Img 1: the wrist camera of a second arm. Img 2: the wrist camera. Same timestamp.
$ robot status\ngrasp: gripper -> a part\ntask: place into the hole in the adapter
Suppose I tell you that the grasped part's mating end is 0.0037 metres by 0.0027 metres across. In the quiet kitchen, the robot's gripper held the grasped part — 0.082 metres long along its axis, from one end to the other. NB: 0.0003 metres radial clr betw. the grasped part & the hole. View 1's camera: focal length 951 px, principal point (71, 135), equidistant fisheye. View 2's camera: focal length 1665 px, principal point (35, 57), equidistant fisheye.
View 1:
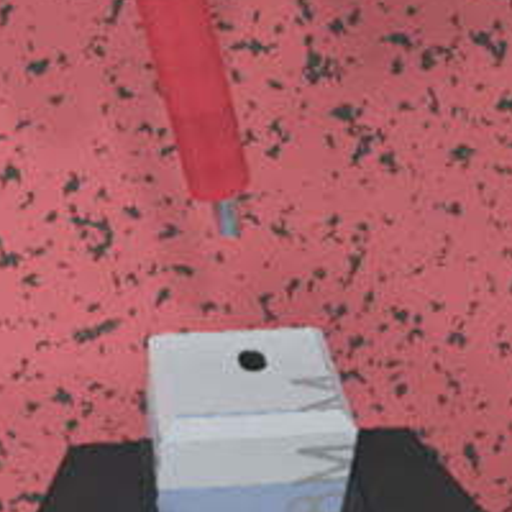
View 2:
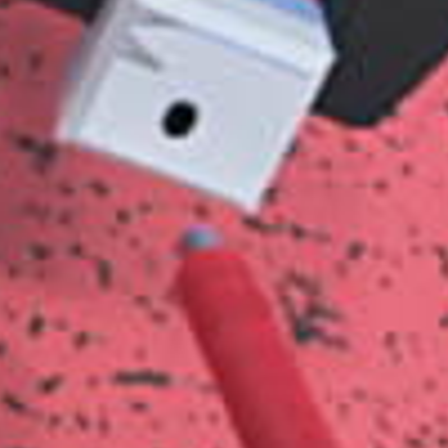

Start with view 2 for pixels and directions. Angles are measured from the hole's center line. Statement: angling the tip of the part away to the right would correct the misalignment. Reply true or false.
true

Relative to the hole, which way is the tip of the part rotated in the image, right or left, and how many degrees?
Left, 13 degrees

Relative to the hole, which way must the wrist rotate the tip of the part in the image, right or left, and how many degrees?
Right, 13 degrees

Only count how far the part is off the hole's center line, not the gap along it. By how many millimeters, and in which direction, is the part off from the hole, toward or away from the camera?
4.8 mm away from the camera

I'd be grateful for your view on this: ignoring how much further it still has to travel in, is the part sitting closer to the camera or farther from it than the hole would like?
farther

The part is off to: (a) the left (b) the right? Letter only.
b

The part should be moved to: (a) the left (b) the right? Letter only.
a

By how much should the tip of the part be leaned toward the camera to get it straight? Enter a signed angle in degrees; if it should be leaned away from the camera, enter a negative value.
-7°
